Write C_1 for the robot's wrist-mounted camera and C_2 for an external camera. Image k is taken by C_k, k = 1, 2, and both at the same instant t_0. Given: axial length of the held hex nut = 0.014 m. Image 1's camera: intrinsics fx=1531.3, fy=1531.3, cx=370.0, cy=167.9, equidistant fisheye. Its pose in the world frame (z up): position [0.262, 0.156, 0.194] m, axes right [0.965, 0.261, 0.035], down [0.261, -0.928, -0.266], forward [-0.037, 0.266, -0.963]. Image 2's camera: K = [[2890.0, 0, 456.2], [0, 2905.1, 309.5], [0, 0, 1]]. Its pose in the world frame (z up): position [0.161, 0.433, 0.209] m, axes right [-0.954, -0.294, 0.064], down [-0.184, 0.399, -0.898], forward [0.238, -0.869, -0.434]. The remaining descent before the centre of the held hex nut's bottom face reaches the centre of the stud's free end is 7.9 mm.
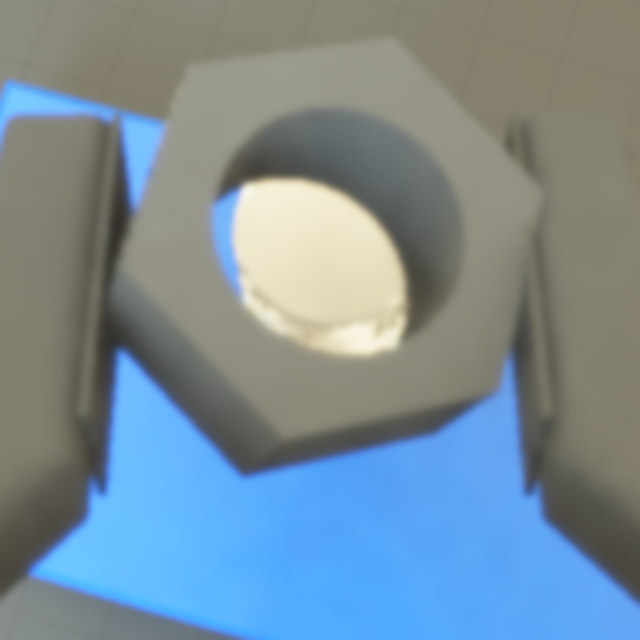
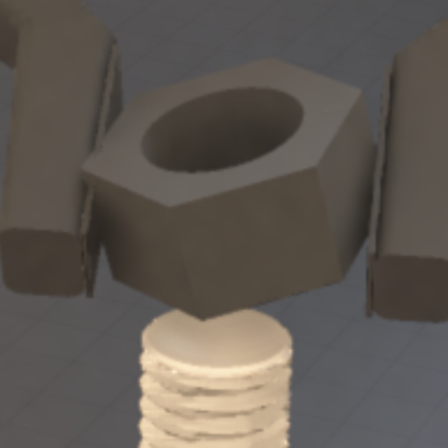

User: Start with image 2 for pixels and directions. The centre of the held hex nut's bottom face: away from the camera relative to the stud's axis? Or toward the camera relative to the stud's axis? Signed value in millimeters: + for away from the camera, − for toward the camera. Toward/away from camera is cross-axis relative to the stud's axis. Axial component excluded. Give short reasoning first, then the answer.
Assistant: Image 2: lower end at [251, 242], stud at [217, 335]
Image 1: lower end at [294, 289], stud at [330, 231]
Let g be the gap along the axis, d the offset away from image 2's camera, and s the offset to the right in image 2
s ≈ 3.2 mm
In image 2 it looks 9.7 mm out along the axis: 0.89 g + 0.45 d = 9.7
In image 1 it looks -4.3 mm out along the axis: 0.23 g - 0.97 d - 0.12 s = -4.3
Solving: g = 7.9 mm, d = 5.9 mm
Answer: 5.9

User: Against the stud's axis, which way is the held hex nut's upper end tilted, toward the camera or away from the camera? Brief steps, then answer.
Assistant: If it were straight, the held hex nut would be seen about 65° from end-on
It's seen about 60° from end-on
Its upper end leans 65 - 60 = 5° toward the camera, so its lower end points away from the camera
Answer: Toward

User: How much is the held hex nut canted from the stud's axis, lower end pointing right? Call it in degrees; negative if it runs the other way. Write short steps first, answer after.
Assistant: Lower end at [251, 242]
10 mm back along its center line: [230, 159]
If it were straight, that would be at [255, 153]
The difference has a component of 24.7 px left
At about 9.82 px/mm, that's 24.7 / 9.82 = 2.5 mm
Its upper end leans asin(2.5 / 10) = 14° that way, so its lower end points right
Answer: 14

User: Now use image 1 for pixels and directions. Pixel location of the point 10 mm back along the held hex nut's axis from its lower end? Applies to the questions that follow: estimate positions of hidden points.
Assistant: [328, 244]

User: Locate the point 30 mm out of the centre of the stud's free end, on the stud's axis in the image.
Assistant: [335, 118]

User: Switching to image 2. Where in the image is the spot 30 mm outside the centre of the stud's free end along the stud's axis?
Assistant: [225, 62]

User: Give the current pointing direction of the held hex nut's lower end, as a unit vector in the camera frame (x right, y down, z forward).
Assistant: [0.18, 0.83, 0.53]

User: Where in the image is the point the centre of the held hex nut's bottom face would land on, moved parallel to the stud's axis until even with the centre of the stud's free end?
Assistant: [249, 311]

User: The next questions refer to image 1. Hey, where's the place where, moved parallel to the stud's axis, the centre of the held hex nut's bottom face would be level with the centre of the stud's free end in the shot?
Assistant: [295, 308]
